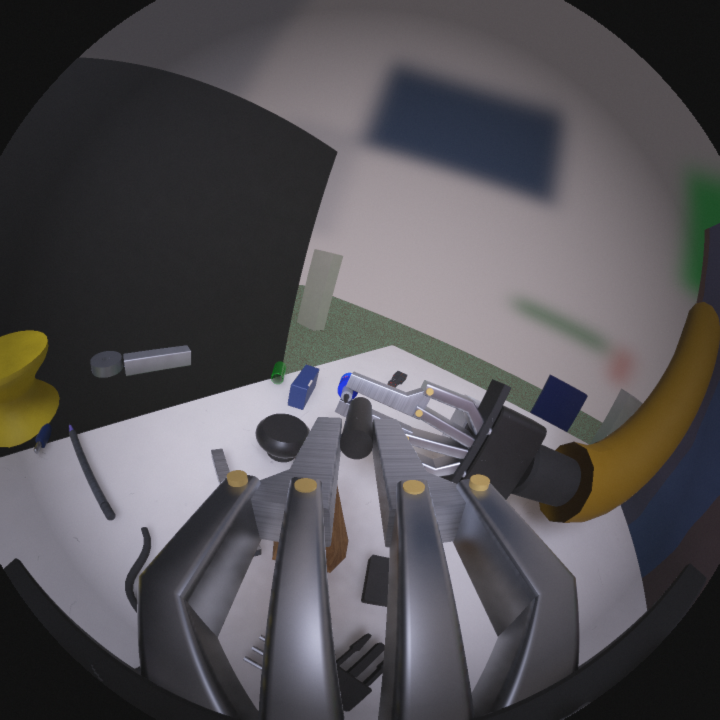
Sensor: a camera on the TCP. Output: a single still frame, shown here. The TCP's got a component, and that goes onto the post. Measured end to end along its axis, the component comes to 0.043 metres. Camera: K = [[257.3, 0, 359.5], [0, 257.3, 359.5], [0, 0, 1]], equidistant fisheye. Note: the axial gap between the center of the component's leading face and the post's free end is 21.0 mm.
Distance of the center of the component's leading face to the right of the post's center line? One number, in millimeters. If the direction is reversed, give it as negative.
8
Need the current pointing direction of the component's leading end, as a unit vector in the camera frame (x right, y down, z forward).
[0.04, -0.12, 0.99]
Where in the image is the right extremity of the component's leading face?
(372, 408)
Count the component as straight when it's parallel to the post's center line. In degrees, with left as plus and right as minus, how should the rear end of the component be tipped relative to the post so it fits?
-2.0°
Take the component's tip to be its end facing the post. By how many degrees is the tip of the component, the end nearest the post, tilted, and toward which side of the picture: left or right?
2.0° to the right
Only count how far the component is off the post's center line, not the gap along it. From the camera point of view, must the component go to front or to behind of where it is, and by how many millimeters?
To behind, 4 mm
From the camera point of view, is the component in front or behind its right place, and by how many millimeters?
In front, 4 mm
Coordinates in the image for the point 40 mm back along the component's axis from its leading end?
(356, 441)
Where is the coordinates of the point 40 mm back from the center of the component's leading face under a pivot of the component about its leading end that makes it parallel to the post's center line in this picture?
(360, 442)
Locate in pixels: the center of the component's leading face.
(360, 407)
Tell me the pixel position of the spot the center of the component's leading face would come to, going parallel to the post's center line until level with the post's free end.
(360, 396)
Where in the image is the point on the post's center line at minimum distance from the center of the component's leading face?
(343, 412)
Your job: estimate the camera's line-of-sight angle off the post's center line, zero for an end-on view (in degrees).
17.0°
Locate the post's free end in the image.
(345, 401)
